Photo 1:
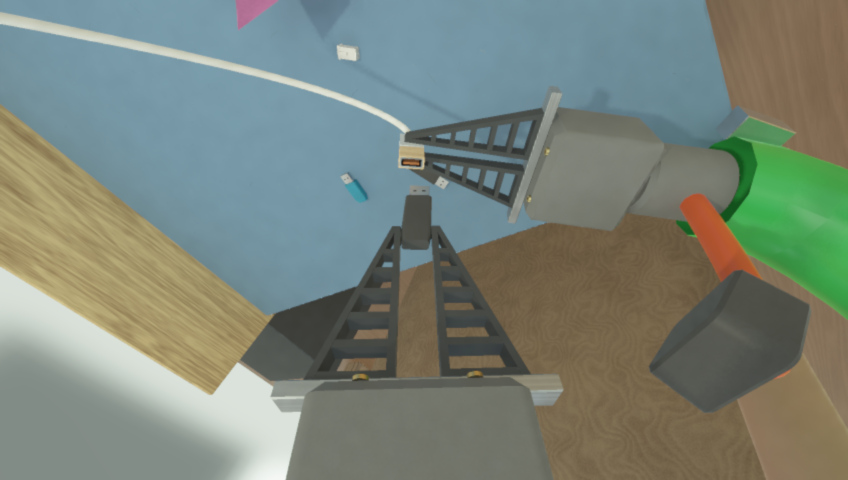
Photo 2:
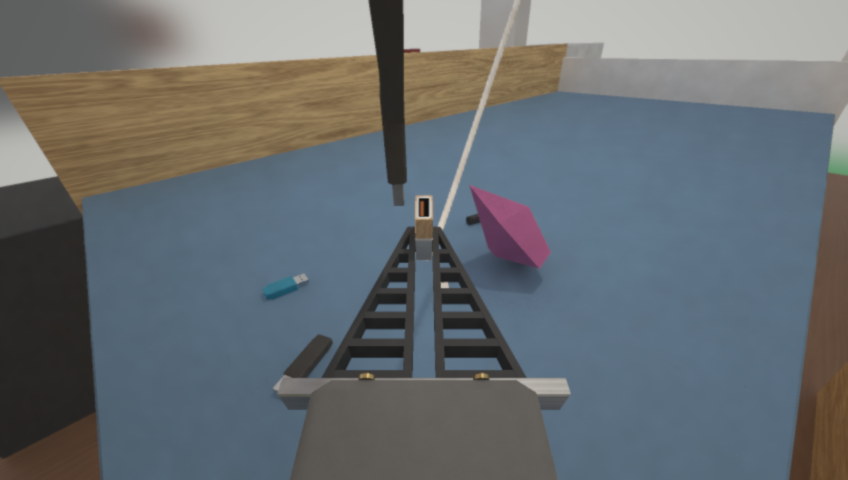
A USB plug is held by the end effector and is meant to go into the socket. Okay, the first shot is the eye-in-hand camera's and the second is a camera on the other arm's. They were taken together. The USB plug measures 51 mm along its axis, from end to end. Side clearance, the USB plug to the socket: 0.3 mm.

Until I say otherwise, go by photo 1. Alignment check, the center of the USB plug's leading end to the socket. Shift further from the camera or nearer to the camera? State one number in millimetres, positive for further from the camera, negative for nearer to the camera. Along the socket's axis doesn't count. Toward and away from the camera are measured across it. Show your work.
Photo 1: leading end at (419, 188), socket at (411, 162)
Photo 2: leading end at (398, 197), socket at (423, 207)
Let g be the gap along the axis, d the offset away from photo 1's camera, and s the offset to the right in photo 1
s ≈ 4.9 mm
In photo 1 it looks 15.5 mm out along the axis: 0.49 g + 0.87 d - 0.02 s = 15.5
In photo 2 it looks 4.2 mm out along the axis: 0.71 g - 0.06 d - 0.7 s = 4.2
Solving: g = 11.7 mm, d = 11.3 mm
Answer: -11.3
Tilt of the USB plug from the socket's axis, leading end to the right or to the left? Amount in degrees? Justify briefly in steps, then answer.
Leading end at (419, 188)
50 mm back along its center line: (415, 243)
If it were straight, that would be at (421, 244)
The difference has a component of 6.4 px to the left
At about 1.99 px/mm, that's 6.4 / 1.99 = 3.2 mm
Its back end leans asin(3.2 / 50) = 4° that way, so its leading end points to the right
Answer: Right, 4°
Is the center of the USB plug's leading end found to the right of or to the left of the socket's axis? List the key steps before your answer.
Leading end at (419, 188), socket at (411, 162)
Gap along the axis ≈ 11.7 mm
Pushed straight in, it lands at (419, 178)
Its miss has a component of 7.8 px to the right
Scale that way ≈ 1.59 px/mm
Offset = 7.8 / 1.59 = 4.9 mm
Answer: Right
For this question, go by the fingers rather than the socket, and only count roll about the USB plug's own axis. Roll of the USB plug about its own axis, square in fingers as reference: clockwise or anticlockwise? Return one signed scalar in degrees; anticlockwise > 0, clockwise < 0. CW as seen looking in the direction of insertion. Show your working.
Across its leading end, its midline runs from (410, 188) to (429, 188)
Square in the fingers, that would run from (410, 188) to (429, 188)
So it's rolled about 0°
Answer: 0
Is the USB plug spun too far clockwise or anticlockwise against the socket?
anticlockwise
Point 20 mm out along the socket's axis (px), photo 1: (411, 180)
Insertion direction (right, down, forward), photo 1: [-0.03, -0.68, 0.74]
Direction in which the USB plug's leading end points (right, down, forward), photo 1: [0.04, -0.67, 0.74]
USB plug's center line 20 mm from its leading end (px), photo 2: (395, 156)
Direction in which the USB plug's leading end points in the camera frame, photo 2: [0.00, 0.69, 0.72]
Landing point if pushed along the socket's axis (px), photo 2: (400, 216)
